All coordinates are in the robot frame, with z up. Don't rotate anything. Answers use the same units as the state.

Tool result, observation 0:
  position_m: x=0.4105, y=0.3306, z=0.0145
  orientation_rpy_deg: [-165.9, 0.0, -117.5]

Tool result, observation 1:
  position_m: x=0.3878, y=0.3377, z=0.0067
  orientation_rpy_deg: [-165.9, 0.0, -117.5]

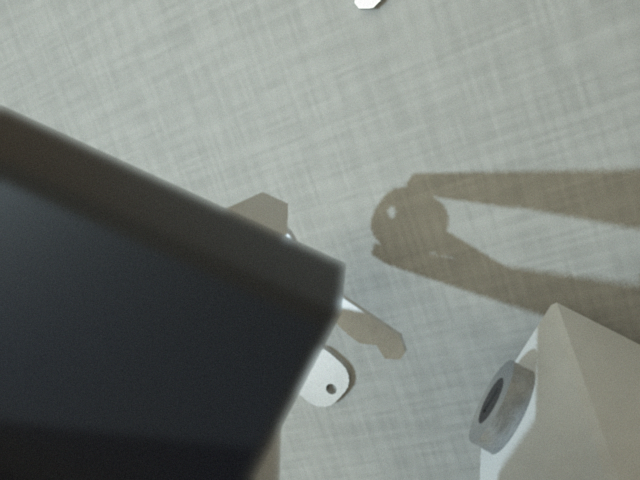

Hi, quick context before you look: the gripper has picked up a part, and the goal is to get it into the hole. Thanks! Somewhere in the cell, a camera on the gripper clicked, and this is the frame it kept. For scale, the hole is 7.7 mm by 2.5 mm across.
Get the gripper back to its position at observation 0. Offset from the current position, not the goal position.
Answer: x=0.0227, y=-0.0071, z=0.0078

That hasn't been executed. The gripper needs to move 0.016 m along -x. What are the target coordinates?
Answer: x=0.3718, y=0.3377, z=0.0067
